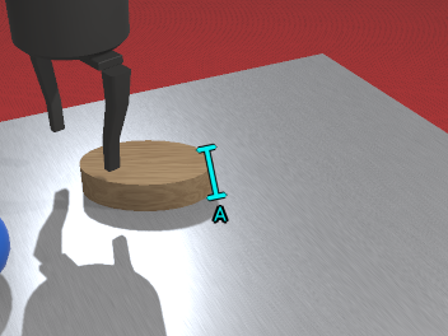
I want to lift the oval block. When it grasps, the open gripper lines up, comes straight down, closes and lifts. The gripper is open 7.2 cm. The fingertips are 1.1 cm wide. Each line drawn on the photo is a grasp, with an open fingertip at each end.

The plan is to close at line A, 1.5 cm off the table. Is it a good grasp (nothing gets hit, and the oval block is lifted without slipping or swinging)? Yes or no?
No
